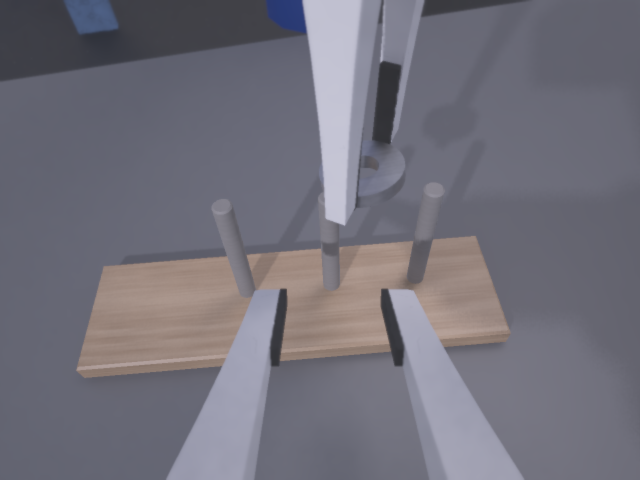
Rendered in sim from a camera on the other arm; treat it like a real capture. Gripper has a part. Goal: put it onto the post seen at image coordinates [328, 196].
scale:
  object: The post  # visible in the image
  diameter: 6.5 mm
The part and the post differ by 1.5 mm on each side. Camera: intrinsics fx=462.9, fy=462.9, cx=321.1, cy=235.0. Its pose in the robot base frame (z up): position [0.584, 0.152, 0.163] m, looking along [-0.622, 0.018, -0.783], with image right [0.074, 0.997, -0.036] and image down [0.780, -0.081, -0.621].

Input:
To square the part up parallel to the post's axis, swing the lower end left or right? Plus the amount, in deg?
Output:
Left, 8.1 deg
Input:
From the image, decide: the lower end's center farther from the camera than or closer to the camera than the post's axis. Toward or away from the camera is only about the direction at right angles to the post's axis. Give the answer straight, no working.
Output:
Closer
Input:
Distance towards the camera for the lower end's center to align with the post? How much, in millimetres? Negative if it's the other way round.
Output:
-6.7
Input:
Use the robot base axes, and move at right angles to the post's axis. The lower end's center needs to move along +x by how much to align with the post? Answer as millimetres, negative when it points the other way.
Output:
-7.7
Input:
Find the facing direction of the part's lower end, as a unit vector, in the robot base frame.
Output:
[0.08, 0.13, -0.99]
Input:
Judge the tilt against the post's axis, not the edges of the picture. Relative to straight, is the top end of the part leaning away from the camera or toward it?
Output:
It leans 4.0 degrees away from the camera.
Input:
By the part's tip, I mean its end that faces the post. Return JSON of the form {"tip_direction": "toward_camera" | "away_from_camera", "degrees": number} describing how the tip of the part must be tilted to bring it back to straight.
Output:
{"tip_direction": "away_from_camera", "degrees": 4.0}
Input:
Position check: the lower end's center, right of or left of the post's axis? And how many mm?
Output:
Right, 10.0 mm
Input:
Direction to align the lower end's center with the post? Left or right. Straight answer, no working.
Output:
Left
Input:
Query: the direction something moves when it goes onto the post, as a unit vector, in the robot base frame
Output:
[0.00, 0.00, -1.00]
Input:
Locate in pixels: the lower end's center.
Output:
[363, 179]
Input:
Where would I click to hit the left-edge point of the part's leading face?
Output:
[321, 183]
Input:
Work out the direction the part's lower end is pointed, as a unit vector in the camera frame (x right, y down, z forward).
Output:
[0.17, 0.67, 0.72]
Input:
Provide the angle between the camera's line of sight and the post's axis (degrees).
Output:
43.2 deg
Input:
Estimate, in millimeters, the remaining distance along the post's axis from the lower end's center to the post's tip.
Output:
14.2 mm
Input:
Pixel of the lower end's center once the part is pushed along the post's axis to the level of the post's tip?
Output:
[361, 213]
